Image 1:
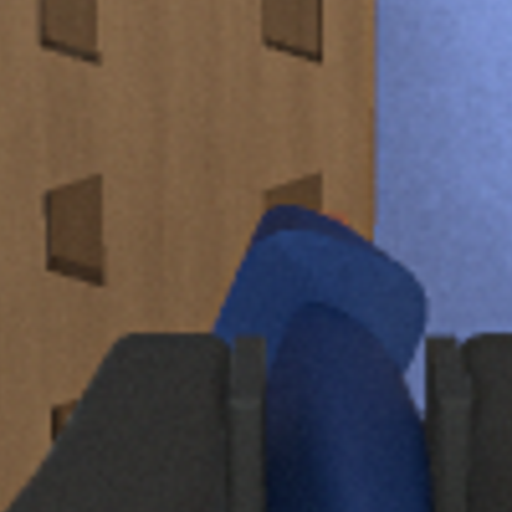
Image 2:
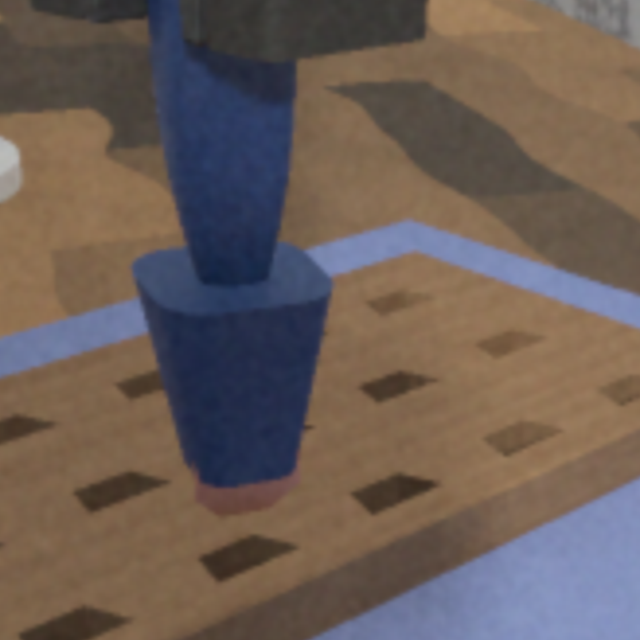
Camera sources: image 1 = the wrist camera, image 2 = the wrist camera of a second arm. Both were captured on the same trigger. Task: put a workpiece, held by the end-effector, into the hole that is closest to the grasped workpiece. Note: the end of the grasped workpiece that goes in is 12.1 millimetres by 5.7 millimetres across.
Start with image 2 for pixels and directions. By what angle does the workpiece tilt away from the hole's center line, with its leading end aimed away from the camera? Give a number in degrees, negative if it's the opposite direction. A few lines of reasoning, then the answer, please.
If it were straight, the workpiece would be seen about 63° from end-on
It's seen about 61° from end-on
Its tail end leans 63 - 61 = 2° nearer to the camera, so its leading end points further from the camera
Answer: 2
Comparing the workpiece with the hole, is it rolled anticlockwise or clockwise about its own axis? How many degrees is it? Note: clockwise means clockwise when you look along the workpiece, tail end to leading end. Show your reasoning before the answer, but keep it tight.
Across its leading end, its midline runs from (217, 511) to (265, 503)
Matched to the hole, that would run from (221, 515) to (260, 499)
So it's rolled about 23° clockwise
Answer: 23° clockwise
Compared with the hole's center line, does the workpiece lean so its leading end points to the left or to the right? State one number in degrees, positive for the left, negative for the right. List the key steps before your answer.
Leading end at (241, 507)
30 mm back along its center line: (230, 242)
If it were straight, that would be at (229, 237)
The difference has a component of 0.9 px to the right
At about 10.05 px/mm, that's 0.9 / 10.05 = 0.1 mm
Its tail end leans asin(0.1 / 30) = 0° that way
Answer: 0
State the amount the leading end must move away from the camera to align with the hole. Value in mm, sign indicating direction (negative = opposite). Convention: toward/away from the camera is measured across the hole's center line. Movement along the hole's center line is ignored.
0.0
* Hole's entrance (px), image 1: (292, 229)
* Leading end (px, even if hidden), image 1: (293, 245)
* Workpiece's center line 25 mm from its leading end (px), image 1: (313, 334)
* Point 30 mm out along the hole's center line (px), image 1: (301, 322)
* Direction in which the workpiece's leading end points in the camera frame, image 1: [-0.07, -0.25, 0.97]
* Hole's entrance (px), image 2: (243, 555)
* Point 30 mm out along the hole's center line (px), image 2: (232, 295)
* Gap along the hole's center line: 6.0 mm
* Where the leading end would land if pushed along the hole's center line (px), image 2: (243, 555)
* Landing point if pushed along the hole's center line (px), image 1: (292, 229)
